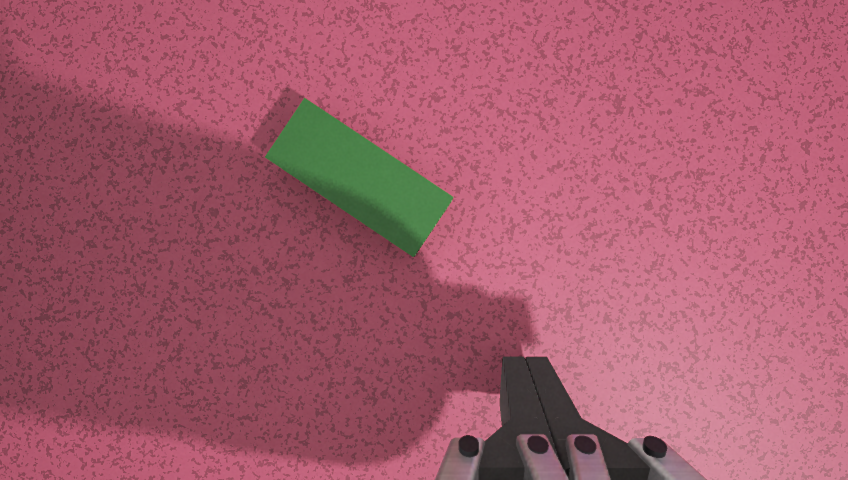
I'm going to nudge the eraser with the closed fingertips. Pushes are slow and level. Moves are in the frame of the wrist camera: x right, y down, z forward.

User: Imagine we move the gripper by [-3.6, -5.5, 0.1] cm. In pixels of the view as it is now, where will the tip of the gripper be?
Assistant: [408, 203]

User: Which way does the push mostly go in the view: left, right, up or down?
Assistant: up

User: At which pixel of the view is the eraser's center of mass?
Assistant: [362, 180]

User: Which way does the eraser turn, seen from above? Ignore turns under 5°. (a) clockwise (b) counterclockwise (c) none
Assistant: b
